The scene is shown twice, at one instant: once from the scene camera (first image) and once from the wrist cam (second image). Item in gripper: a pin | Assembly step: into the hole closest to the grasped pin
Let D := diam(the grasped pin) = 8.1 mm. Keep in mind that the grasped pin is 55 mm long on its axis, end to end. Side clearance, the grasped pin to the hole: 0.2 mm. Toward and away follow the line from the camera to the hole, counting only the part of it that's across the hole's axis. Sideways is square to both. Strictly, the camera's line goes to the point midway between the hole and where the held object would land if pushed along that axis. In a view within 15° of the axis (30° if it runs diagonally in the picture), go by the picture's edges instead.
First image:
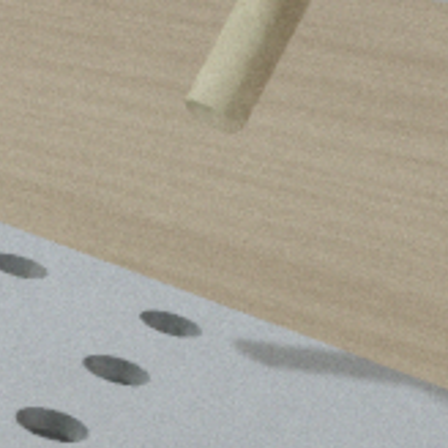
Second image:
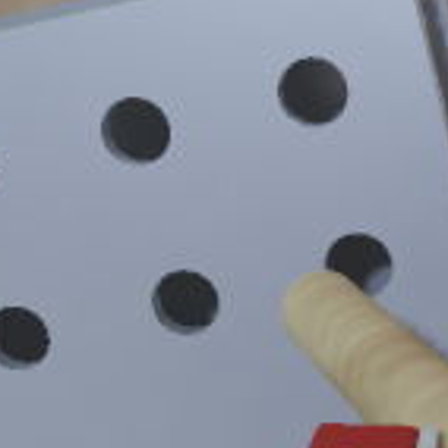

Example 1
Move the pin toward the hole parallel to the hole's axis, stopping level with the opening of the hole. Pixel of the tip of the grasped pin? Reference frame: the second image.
(358, 241)
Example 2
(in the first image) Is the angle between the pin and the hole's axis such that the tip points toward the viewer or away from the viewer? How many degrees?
25° toward
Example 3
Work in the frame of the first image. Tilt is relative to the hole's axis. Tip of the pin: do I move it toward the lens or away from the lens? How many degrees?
Away from the lens, 25°
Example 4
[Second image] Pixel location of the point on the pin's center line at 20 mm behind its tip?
(385, 371)
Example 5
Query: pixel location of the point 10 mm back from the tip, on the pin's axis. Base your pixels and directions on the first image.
(249, 46)
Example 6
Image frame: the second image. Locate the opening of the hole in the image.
(358, 266)
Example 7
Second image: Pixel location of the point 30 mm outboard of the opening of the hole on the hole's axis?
(311, 350)
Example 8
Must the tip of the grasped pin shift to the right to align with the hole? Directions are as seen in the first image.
Yes
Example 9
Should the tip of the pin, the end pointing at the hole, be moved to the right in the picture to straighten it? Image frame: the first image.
Yes
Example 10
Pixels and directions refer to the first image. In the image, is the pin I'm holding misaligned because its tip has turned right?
No
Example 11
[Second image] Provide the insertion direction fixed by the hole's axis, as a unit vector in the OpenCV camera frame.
[0.03, -0.19, 0.98]
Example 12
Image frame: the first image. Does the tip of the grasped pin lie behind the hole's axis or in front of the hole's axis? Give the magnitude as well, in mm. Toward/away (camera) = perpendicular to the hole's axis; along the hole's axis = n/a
1.4 mm behind
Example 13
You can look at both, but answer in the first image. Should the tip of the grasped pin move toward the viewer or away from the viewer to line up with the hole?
Toward
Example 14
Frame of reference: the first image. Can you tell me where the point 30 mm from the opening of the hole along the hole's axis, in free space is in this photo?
(242, 98)
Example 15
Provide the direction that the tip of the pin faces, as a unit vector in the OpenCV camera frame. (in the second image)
[-0.43, -0.17, 0.89]
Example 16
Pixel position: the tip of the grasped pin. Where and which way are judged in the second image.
(318, 307)
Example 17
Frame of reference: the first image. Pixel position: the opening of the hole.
(170, 323)
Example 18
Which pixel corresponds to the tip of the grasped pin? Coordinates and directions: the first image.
(210, 120)
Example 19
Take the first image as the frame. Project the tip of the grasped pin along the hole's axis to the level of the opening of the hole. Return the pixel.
(151, 314)
